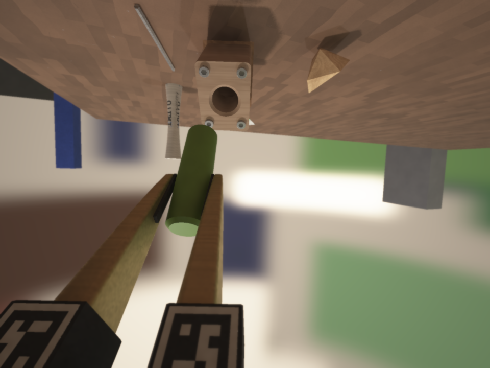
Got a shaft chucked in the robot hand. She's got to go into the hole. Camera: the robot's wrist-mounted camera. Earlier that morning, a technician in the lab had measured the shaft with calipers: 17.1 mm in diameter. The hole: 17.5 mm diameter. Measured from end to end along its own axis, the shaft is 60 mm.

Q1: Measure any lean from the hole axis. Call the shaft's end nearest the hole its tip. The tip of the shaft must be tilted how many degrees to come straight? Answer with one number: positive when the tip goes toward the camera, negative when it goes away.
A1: -9°
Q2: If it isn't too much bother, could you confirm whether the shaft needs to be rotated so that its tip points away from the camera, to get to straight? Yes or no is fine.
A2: Yes
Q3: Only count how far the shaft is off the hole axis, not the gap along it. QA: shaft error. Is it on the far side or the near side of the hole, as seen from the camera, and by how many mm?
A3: Far side, 10 mm
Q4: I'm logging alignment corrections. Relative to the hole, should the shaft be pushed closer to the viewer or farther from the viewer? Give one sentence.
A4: It should be pushed closer to the viewer.
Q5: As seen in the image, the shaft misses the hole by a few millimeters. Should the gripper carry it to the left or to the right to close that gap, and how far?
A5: To the right, 8 mm
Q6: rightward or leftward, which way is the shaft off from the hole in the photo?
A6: leftward
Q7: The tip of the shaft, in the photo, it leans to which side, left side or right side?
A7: left
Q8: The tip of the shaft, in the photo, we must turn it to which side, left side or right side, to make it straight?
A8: right
